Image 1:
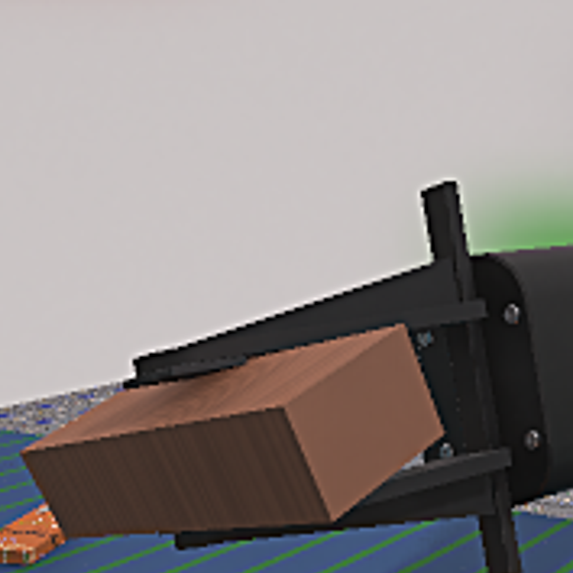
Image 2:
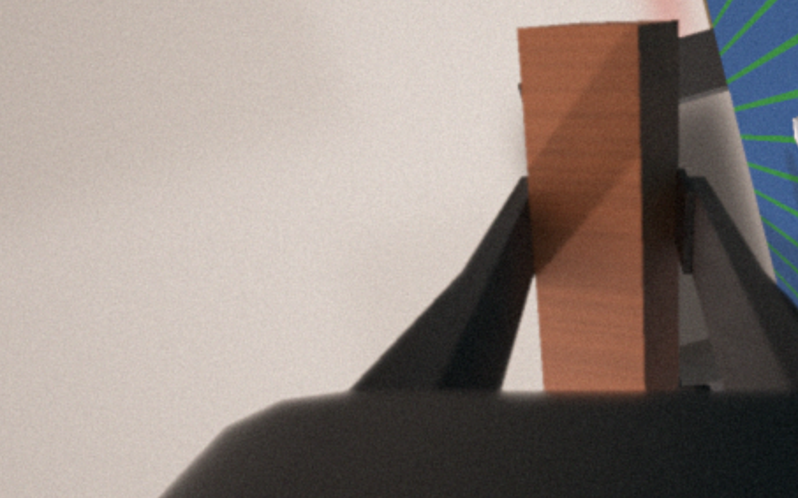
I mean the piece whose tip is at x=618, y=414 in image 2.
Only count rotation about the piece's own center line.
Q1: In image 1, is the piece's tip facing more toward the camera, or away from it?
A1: Toward
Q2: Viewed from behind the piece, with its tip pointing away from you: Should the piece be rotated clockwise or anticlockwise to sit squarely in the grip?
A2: Anticlockwise
